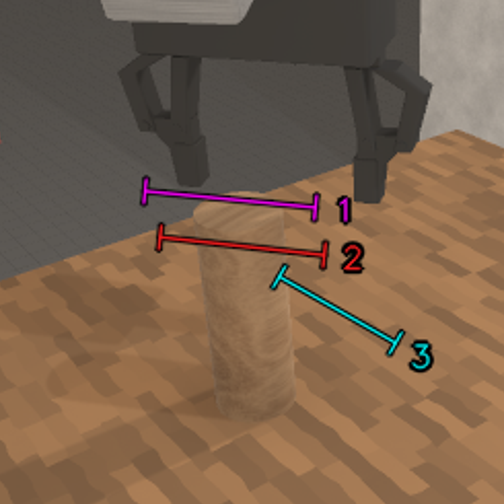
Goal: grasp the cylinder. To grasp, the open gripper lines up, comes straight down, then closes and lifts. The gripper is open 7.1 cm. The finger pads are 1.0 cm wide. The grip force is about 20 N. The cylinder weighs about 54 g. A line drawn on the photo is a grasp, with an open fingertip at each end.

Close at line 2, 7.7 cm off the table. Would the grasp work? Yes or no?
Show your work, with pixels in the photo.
Open fingertips: (160, 237) and (324, 255)
Way in: clear.
The fingers overlap it by 1.6 cm from their tips.
Width at the pads: 3.4 cm
Once gripped, the pads press on it head-on.
Weight: about 54 g
Center of mass: (247, 309), 0.0 cm horizontally from the middle of where it's gripped
The pads can hold that.
Answer: Yes
